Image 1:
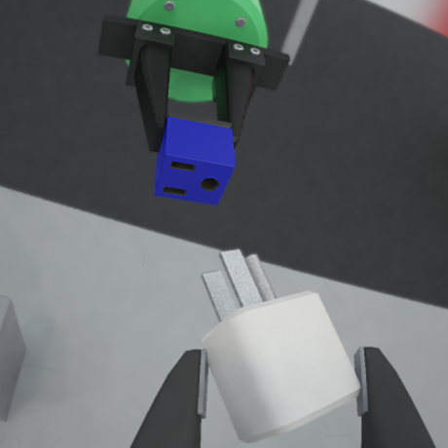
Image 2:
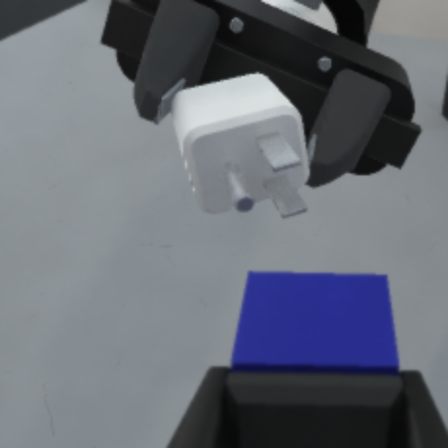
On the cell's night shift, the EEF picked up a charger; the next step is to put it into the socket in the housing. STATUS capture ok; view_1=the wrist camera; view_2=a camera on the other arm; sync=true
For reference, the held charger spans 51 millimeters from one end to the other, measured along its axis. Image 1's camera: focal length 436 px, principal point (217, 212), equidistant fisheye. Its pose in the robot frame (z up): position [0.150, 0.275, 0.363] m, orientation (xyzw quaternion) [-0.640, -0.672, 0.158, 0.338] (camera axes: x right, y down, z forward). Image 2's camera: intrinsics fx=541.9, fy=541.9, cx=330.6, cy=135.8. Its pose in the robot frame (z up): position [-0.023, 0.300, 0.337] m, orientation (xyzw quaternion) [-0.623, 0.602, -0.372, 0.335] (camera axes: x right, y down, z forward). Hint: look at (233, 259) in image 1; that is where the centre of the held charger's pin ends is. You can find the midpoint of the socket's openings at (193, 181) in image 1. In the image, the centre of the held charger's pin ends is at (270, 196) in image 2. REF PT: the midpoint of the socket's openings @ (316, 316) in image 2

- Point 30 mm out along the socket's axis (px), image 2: (319, 217)
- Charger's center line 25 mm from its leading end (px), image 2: (245, 152)
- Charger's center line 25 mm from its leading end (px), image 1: (267, 336)
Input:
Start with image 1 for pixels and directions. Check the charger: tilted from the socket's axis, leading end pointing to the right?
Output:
No
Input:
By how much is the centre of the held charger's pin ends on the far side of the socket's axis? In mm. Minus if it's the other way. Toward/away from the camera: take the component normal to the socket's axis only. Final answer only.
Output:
-0.4
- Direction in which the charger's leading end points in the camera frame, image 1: [-0.36, -0.82, 0.44]
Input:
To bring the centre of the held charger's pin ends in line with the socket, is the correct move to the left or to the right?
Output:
Left
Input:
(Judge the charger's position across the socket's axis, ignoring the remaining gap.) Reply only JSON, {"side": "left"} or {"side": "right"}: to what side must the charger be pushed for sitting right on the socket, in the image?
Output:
{"side": "left"}
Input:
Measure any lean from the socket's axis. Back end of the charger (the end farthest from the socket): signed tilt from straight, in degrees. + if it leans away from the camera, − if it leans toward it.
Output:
10°
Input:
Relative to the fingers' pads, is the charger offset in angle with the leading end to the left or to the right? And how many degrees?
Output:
23° left
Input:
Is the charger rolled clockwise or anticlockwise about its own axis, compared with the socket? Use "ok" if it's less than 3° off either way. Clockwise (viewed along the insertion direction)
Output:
Clockwise
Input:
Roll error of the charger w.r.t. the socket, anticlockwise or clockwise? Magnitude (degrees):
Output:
8° clockwise
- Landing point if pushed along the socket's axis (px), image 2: (252, 299)
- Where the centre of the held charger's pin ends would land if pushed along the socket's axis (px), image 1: (228, 179)
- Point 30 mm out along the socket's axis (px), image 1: (193, 256)
